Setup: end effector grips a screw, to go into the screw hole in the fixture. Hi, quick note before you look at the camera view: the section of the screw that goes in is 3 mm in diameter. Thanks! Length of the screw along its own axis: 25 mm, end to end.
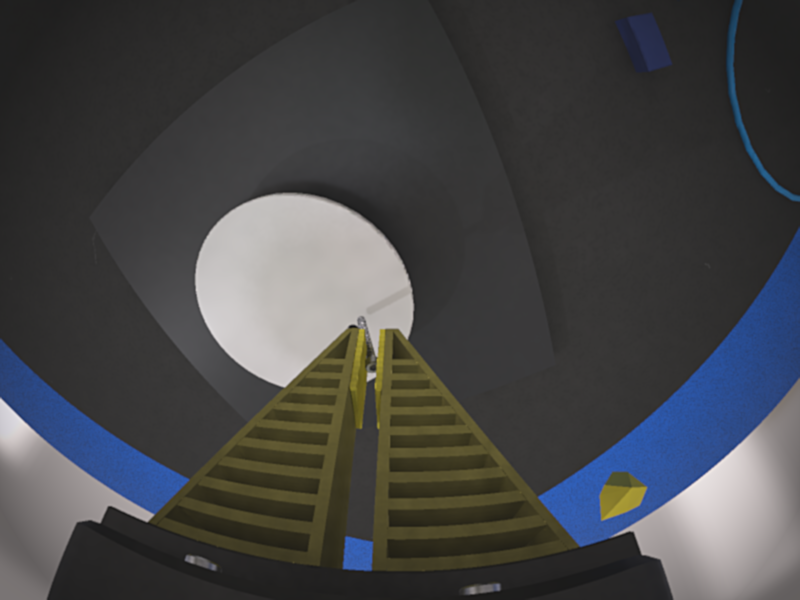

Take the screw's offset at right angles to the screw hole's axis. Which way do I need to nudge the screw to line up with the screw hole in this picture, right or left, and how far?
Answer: Left, 2.0 mm
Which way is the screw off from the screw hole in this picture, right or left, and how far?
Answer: Right, 2.0 mm
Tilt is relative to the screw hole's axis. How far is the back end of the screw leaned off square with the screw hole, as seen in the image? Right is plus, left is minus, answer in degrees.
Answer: 14°
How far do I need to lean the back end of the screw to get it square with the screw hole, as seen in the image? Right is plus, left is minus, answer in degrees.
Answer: -14°
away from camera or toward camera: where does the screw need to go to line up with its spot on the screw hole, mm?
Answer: away from camera, 6.3 mm
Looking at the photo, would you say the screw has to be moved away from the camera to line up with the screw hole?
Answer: Yes
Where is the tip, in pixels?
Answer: (360, 319)
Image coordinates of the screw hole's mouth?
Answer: (353, 329)
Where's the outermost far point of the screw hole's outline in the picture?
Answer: (352, 333)
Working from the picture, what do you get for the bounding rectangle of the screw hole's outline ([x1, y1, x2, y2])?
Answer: [347, 324, 359, 334]
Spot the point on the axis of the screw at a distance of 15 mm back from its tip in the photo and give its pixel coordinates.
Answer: (368, 346)
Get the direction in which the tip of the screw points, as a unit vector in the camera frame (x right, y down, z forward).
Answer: [-0.24, -0.50, 0.83]
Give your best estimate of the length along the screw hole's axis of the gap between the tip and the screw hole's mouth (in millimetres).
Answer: 2.1
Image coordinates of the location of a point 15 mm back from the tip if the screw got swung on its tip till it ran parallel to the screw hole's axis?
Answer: (356, 347)
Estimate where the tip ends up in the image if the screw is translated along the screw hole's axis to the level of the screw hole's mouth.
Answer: (361, 315)
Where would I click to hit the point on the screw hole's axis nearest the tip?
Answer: (352, 332)
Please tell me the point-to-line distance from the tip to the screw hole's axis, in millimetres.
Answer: 6.6
